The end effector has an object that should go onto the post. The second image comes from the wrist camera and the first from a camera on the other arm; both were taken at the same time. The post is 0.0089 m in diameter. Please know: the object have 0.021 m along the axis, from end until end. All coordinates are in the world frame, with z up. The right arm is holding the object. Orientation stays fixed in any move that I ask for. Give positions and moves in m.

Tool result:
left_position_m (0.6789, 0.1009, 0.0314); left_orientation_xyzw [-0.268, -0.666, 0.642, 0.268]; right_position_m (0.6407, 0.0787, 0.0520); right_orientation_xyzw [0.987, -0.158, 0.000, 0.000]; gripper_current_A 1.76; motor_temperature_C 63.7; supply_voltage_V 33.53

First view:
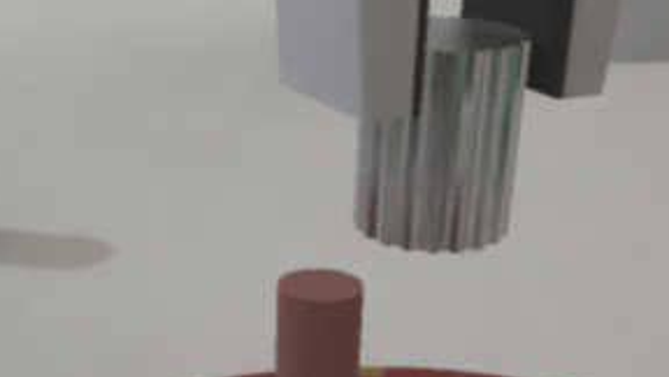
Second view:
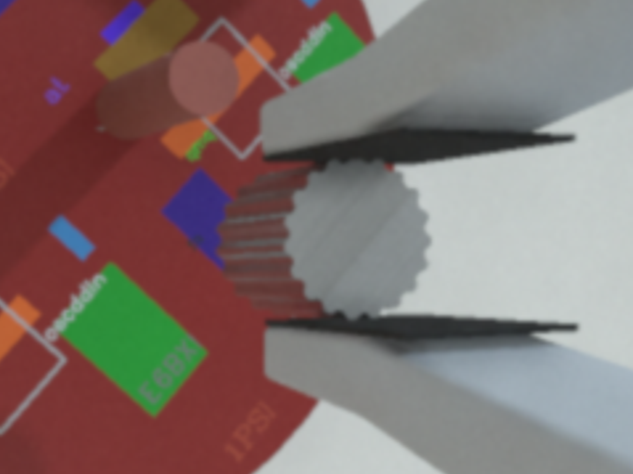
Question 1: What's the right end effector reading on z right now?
0.0520
